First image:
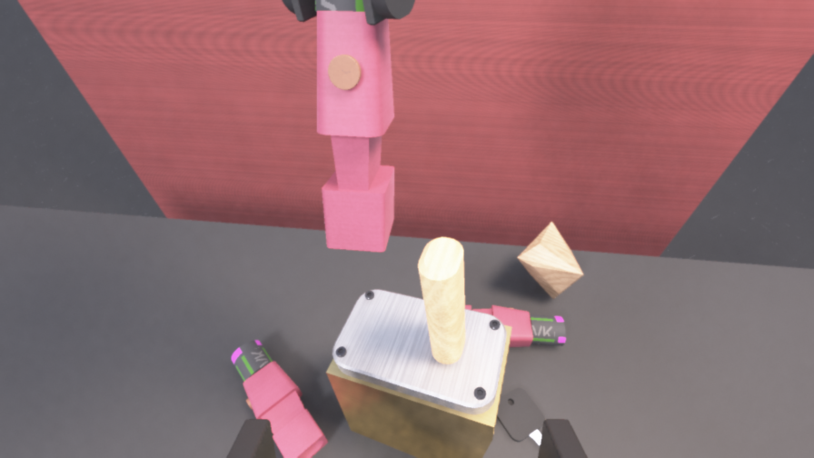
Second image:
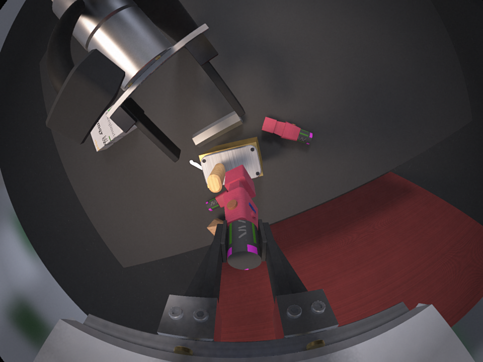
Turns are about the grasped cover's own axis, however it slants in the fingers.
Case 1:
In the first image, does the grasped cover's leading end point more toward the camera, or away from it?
Away

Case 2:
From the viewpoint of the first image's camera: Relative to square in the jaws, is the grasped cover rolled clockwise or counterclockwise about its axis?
Counterclockwise

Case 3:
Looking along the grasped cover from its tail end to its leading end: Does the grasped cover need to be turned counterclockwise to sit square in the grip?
No

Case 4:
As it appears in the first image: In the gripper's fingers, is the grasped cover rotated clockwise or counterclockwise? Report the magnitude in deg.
Counterclockwise, 27°
